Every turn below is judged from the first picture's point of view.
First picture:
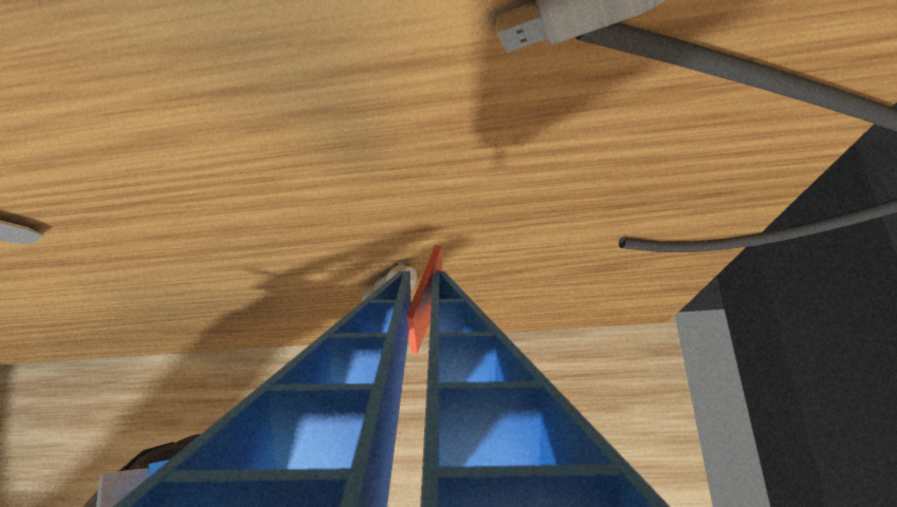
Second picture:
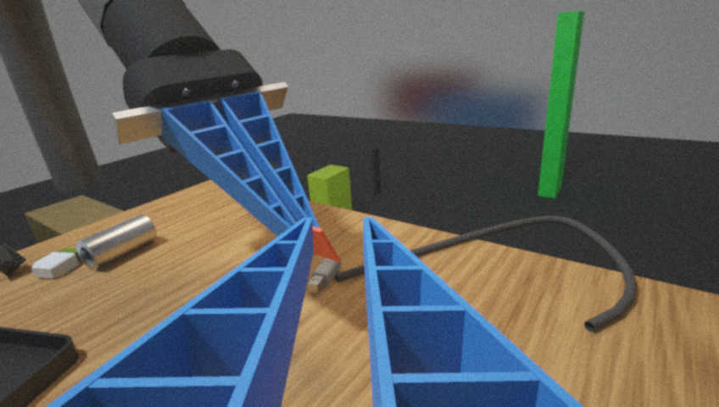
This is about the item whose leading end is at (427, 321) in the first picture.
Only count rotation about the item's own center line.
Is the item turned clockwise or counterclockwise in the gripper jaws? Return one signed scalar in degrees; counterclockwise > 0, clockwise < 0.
-20
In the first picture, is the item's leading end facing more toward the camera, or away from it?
away
